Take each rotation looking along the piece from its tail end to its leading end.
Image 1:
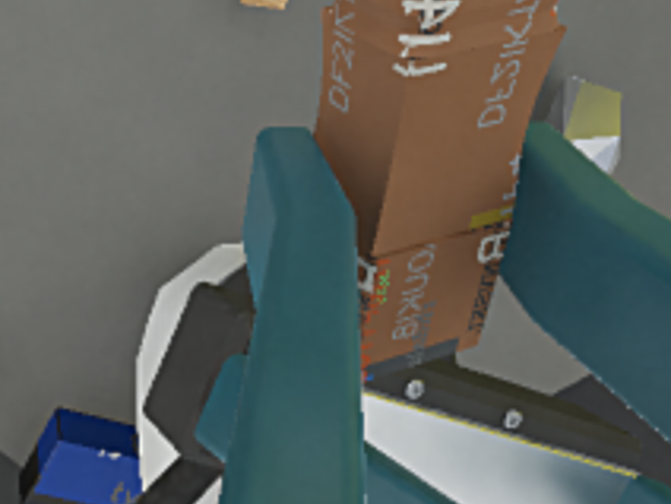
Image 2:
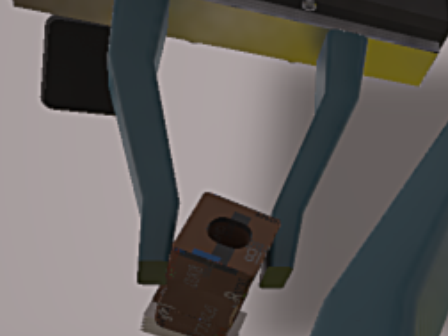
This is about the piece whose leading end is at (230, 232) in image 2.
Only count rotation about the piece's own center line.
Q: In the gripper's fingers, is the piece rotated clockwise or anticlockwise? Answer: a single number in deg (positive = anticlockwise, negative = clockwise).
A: 18.5
